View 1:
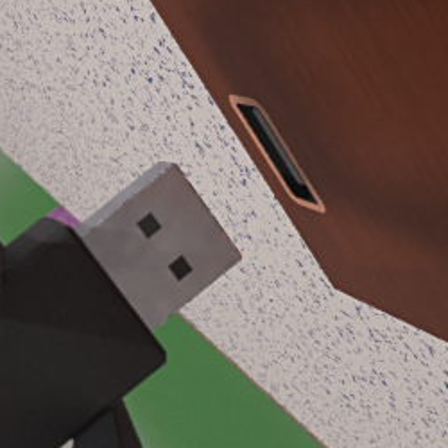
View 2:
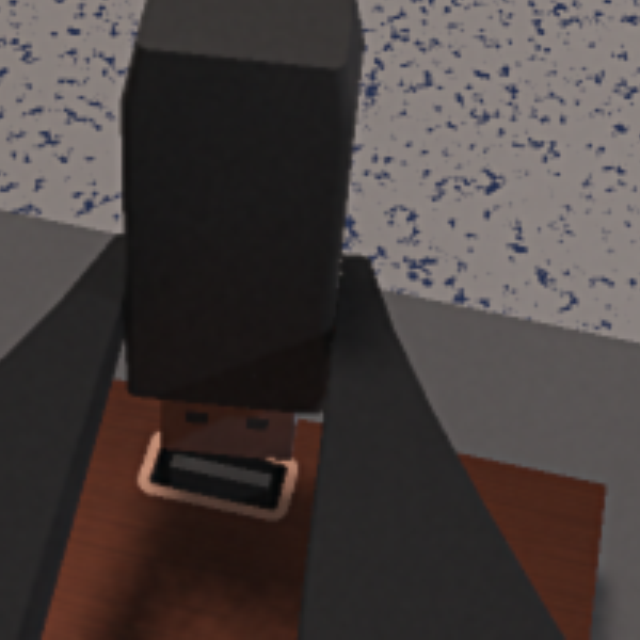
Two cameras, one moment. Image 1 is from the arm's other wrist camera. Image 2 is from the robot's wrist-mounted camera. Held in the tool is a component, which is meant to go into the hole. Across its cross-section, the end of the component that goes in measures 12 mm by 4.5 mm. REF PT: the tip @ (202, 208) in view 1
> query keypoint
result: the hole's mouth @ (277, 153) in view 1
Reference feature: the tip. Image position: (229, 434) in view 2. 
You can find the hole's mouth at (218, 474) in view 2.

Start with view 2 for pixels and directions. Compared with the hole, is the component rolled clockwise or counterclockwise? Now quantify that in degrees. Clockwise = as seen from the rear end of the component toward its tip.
7° counterclockwise

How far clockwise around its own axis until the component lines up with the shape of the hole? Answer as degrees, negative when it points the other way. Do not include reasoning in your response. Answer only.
7

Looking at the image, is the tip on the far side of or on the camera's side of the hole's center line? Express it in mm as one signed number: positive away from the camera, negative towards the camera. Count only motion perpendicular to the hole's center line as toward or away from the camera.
-2.0

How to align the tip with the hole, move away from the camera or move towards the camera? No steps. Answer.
Away

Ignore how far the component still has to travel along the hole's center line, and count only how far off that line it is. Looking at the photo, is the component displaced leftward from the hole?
No

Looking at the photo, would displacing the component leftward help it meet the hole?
Yes

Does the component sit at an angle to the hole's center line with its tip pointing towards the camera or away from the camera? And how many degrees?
0°

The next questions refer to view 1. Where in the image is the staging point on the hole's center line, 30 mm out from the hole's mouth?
(45, 339)

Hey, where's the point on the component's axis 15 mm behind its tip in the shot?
(83, 303)

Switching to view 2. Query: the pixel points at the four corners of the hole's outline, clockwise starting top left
(162, 437), (288, 465), (276, 512), (147, 483)

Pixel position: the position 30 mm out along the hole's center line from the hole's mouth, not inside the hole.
(225, 278)

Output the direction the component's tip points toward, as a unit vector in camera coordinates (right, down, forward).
[-0.09, 0.76, 0.64]

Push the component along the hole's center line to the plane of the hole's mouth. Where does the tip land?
(226, 493)

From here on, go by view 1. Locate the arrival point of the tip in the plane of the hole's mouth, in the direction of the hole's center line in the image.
(279, 146)

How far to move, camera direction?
2.1 mm away from the camera.

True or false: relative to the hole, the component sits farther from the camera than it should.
False
